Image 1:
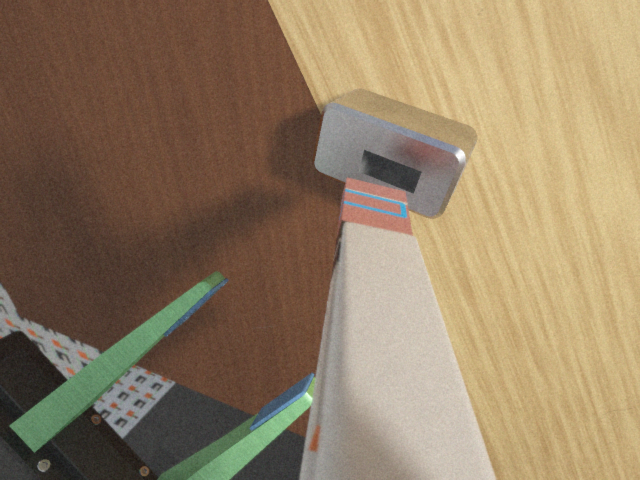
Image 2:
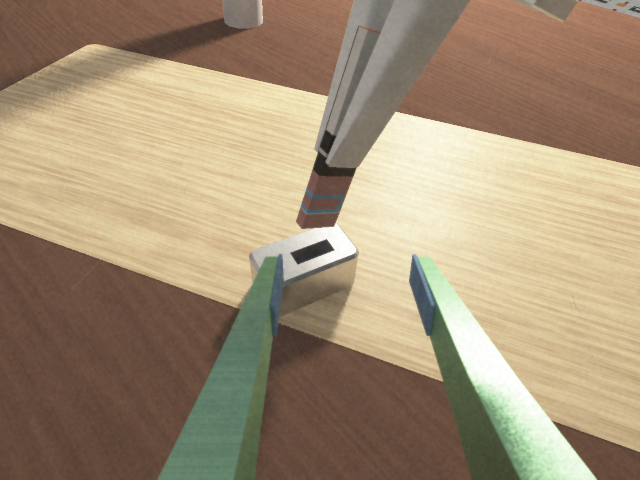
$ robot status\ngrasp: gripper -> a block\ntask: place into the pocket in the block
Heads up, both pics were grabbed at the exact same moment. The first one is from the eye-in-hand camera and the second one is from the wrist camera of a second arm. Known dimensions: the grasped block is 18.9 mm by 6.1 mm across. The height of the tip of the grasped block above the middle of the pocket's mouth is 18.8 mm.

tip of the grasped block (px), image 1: x=373, y=192
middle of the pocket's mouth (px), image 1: x=388, y=171
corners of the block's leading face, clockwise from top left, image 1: x=347, y=177, x=405, y=191, x=399, y=207, x=342, y=194
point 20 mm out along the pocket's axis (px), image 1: x=369, y=194
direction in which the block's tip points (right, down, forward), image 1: [0.10, -0.52, 0.85]
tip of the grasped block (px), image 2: x=315, y=224
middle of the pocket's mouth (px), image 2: x=312, y=251
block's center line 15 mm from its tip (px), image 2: x=324, y=198
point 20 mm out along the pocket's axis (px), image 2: x=313, y=224
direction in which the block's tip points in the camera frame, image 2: [-0.29, 0.80, 0.52]
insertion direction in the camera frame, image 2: [-0.04, 0.68, 0.74]
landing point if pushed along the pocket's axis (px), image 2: x=313, y=250
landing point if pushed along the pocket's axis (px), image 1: x=391, y=171
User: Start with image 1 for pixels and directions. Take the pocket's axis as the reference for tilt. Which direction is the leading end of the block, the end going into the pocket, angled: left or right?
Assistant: left
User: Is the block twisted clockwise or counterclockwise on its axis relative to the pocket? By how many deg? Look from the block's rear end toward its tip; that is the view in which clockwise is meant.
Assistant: 0°
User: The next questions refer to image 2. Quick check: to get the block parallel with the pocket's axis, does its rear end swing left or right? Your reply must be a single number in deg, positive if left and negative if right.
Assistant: 14
